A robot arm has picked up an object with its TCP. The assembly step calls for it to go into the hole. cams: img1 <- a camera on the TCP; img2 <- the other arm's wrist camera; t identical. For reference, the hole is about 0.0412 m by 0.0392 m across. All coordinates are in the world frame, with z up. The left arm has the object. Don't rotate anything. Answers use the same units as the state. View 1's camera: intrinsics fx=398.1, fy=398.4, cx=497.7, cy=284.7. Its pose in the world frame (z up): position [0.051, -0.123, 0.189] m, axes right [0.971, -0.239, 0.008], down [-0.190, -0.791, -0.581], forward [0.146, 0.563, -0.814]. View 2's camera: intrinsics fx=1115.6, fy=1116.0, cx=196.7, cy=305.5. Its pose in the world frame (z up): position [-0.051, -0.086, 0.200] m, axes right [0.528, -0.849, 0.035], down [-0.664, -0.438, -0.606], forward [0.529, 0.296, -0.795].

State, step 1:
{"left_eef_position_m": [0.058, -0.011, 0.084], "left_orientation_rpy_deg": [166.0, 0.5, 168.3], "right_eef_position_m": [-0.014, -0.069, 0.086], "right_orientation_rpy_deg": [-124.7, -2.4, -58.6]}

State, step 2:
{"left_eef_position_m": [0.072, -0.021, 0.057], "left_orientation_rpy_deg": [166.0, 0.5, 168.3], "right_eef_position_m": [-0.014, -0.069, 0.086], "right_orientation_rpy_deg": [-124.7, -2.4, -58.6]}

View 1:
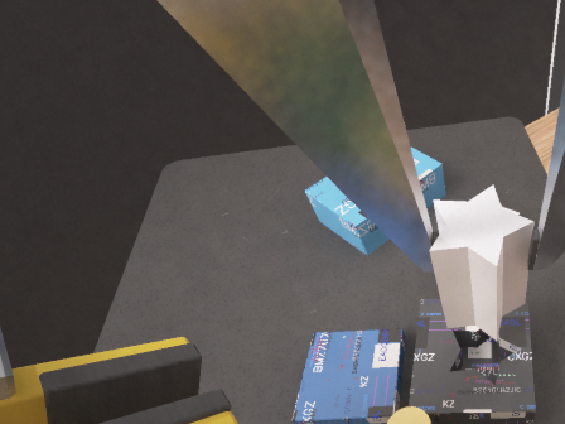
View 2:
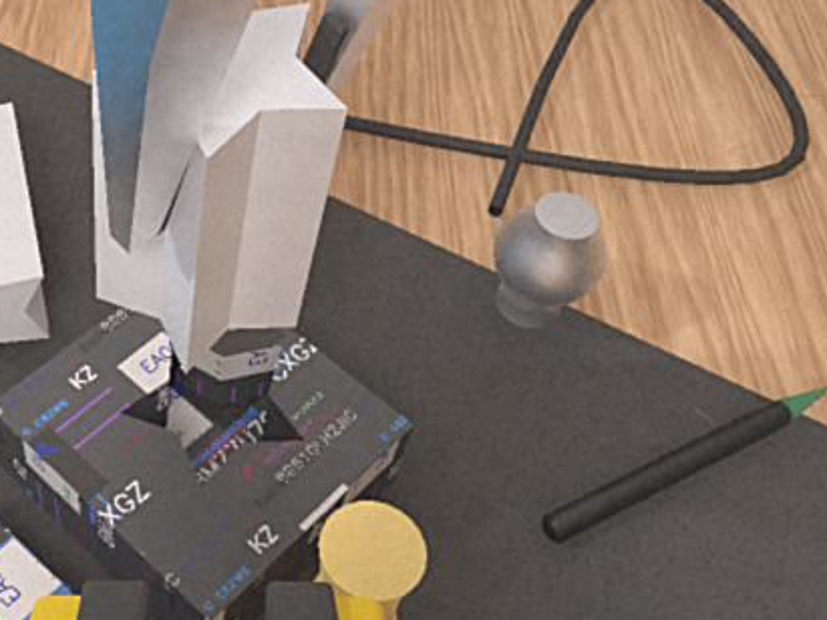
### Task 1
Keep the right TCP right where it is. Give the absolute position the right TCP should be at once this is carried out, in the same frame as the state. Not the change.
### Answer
[-0.014, -0.069, 0.086]

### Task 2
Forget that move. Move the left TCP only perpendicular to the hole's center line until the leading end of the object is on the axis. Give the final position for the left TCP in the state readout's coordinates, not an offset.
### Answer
[0.070, -0.028, 0.057]

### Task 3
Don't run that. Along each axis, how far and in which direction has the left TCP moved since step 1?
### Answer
[0.014, -0.010, -0.027]
